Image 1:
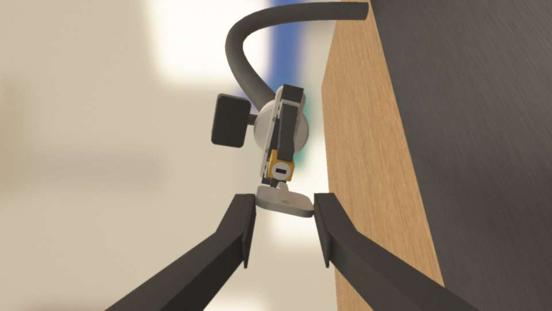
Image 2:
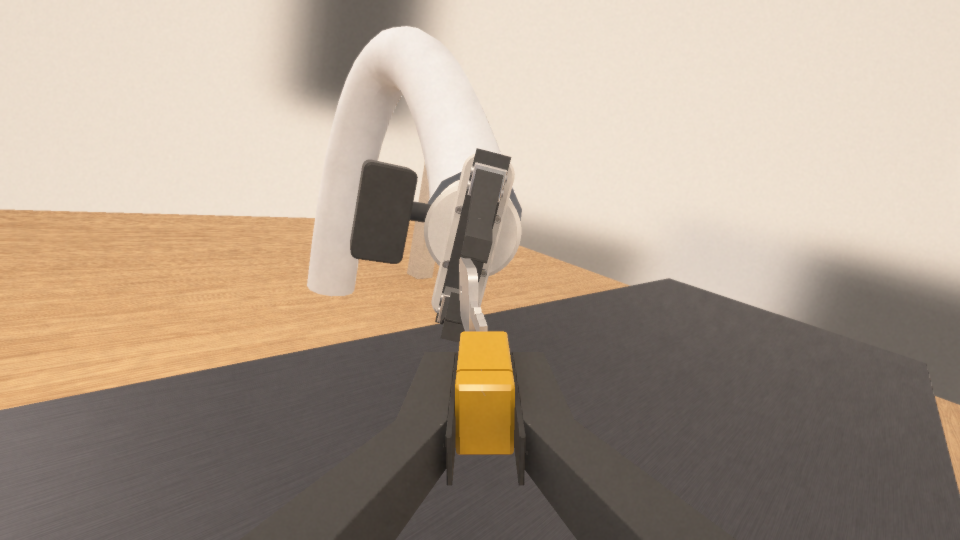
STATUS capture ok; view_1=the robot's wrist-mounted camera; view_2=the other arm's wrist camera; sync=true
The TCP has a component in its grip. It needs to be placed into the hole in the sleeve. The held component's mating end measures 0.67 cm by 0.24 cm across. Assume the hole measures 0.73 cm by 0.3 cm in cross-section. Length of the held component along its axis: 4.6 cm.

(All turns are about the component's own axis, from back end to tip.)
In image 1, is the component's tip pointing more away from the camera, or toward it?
away
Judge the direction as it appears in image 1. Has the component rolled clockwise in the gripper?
yes
